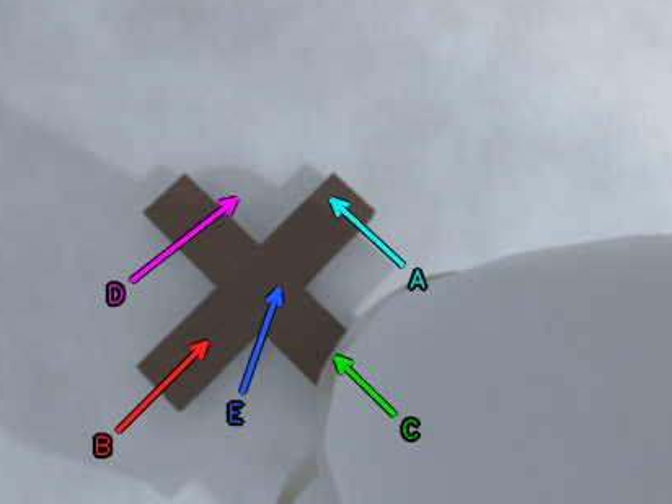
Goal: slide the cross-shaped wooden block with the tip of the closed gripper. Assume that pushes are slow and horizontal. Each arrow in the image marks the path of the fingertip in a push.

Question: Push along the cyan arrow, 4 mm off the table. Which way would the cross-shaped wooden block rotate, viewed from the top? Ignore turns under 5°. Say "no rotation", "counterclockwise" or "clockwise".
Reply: counterclockwise
